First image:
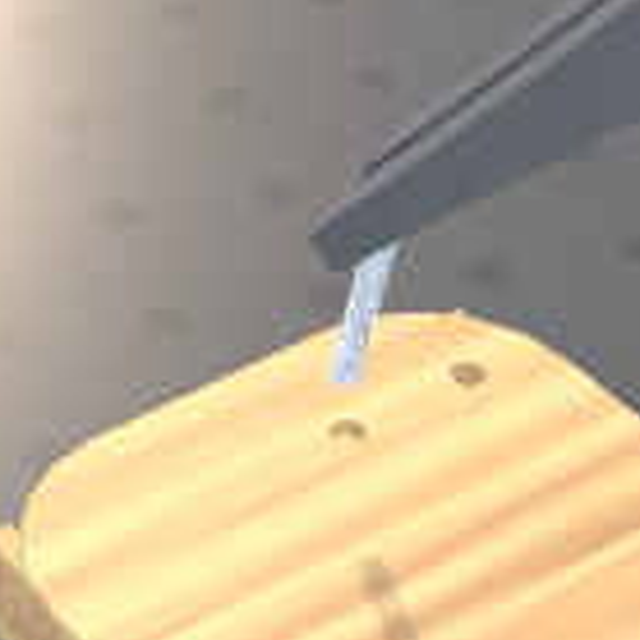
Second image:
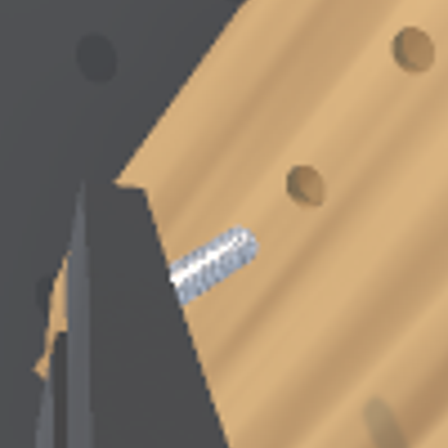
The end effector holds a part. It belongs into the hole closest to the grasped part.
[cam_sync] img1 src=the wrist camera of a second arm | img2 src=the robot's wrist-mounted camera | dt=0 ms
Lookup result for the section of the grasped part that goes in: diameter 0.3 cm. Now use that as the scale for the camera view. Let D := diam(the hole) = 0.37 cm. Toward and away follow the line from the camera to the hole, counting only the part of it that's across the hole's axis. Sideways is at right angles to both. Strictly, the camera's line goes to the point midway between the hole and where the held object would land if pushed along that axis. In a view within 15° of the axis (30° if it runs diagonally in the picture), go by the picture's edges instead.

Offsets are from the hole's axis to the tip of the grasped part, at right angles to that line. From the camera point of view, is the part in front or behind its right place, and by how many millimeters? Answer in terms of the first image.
In front, 2.3 mm
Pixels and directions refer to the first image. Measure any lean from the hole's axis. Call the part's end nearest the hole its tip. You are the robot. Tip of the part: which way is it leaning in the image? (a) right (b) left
b
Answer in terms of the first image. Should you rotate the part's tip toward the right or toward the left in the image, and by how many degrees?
Toward the right, 6°
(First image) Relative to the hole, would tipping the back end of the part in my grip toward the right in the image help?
No
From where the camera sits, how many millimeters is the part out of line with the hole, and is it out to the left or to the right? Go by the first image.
1.3 mm, to the left
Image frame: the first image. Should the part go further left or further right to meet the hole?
right
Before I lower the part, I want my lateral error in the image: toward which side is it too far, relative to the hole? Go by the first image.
The left.
